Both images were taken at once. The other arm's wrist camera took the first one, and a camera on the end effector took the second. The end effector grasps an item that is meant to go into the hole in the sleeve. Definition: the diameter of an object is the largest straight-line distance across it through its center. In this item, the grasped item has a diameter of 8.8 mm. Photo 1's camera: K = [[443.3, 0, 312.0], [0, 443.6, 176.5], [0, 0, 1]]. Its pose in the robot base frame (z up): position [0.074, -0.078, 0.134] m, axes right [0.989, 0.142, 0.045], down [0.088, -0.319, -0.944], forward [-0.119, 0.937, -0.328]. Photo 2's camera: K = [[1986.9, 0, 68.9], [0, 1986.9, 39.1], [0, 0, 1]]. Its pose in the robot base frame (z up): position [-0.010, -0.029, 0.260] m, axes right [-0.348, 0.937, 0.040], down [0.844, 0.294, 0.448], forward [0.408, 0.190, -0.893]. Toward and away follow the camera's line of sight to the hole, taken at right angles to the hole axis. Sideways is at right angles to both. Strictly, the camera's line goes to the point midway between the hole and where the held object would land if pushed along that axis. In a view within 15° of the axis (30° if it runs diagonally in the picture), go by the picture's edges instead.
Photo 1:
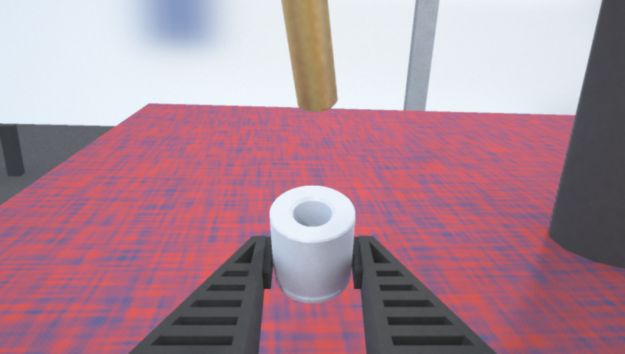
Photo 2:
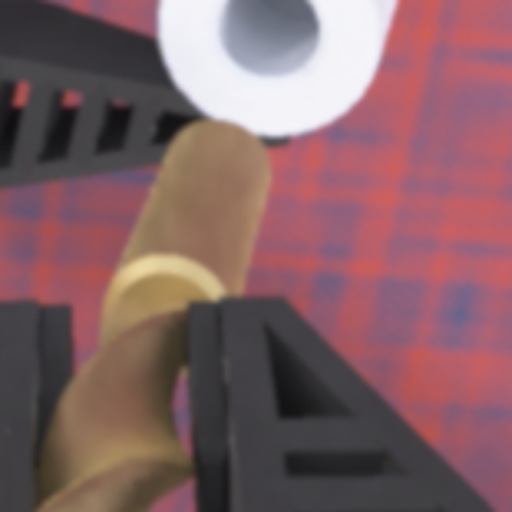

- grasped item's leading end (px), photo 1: (318,105)
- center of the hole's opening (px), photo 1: (312,210)
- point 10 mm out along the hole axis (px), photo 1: (312,179)
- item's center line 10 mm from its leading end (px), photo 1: (312,60)
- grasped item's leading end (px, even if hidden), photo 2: (219,166)
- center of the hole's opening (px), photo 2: (267,32)
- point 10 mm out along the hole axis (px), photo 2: (250,68)
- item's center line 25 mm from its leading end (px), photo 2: (183,270)
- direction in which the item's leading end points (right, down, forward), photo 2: [0.17, -0.24, 0.96]
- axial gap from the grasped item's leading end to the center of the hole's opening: 29.4 mm
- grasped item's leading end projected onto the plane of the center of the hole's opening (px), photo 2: (272,46)
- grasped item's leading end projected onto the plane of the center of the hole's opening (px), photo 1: (317,208)
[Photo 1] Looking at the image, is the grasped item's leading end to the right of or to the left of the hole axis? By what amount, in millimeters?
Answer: 1.2 mm right
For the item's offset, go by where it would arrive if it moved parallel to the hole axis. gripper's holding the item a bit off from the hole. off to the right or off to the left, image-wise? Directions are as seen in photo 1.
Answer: to the right
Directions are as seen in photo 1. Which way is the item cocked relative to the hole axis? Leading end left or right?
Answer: right
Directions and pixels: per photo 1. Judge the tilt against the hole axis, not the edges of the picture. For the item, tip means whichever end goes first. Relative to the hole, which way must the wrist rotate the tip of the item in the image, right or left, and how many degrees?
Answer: Left, 7 degrees
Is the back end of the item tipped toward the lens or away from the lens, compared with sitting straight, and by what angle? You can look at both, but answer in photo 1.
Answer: Away from the lens, 2°
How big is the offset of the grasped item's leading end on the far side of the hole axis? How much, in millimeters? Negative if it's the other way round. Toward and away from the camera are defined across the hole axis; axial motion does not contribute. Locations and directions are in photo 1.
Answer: +0.8
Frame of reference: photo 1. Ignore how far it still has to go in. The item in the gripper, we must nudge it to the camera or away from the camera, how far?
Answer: To the camera, 0.8 mm.
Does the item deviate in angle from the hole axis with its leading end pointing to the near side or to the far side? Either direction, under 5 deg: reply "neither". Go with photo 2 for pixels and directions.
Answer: far side
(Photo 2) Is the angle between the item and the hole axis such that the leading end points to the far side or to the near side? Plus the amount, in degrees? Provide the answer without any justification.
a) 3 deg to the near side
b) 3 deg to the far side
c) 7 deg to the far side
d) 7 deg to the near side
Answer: c
